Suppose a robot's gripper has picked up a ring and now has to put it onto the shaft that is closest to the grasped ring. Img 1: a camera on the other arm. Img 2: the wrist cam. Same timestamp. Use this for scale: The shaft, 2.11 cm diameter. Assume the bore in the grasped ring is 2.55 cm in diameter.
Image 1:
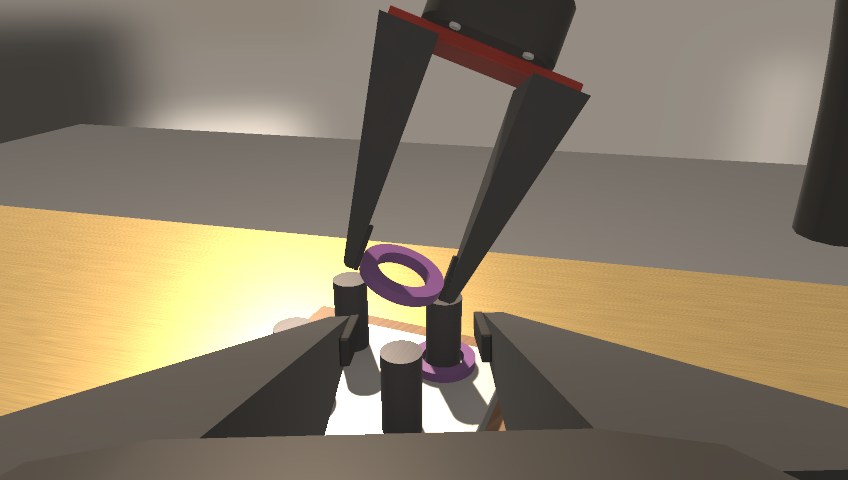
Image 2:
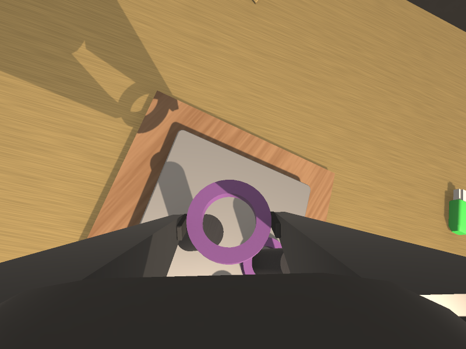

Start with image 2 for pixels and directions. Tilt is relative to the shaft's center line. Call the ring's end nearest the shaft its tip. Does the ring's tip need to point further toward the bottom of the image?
No

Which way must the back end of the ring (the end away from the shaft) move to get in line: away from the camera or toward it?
Away from the camera

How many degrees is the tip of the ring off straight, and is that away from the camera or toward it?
18°, away from the camera

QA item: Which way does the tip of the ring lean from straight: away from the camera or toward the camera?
The tip leans 18° away from the camera.

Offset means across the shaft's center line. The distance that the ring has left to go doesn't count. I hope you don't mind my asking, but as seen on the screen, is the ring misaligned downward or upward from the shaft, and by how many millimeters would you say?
Upward, 1 mm

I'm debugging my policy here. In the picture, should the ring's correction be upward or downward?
Downward

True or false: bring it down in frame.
True
